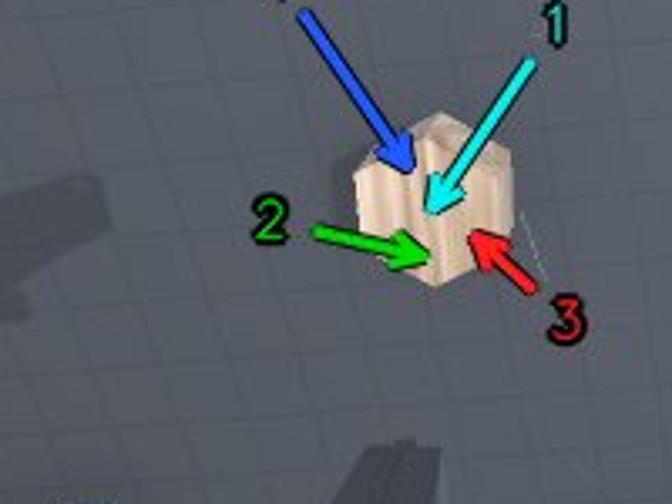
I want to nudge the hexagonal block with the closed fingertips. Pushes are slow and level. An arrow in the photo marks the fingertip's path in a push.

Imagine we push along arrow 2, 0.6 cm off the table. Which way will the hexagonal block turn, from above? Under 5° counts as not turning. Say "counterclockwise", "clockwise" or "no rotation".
counterclockwise
